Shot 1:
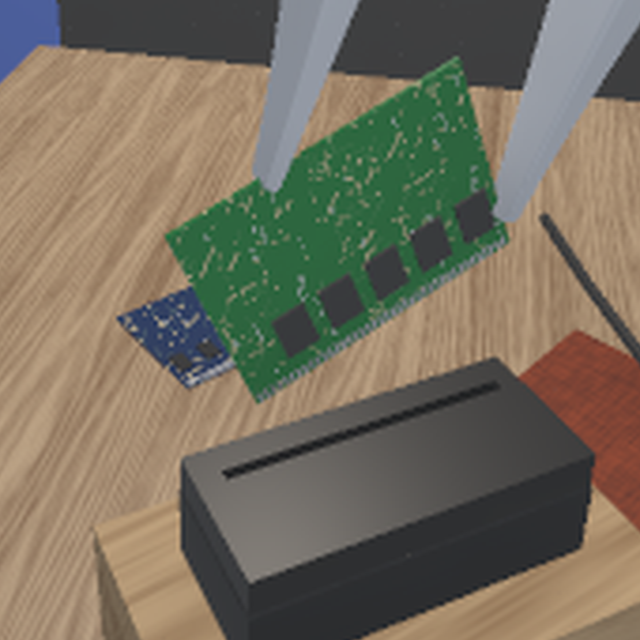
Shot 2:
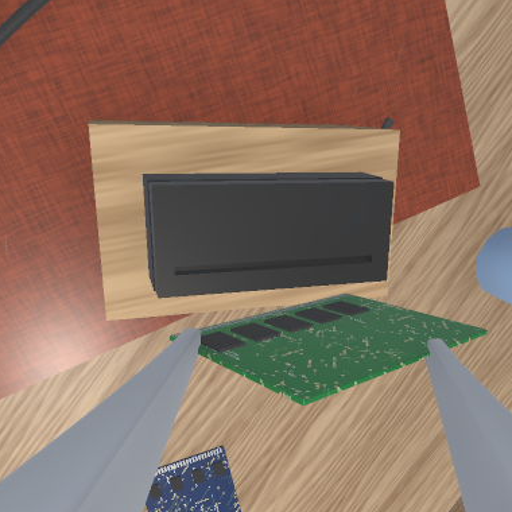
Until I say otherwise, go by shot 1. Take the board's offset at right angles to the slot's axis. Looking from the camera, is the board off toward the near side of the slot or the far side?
Far side
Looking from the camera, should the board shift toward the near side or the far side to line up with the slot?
Near side
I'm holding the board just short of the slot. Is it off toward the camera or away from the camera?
It's off away from the camera.
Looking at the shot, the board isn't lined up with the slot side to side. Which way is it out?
Right
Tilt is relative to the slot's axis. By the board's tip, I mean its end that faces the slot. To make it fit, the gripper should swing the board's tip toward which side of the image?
Left
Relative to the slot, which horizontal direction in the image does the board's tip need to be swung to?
Left
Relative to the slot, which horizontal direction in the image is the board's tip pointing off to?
Right
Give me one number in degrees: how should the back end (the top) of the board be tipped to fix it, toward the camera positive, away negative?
-15°
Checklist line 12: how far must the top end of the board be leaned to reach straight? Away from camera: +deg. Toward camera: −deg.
15°
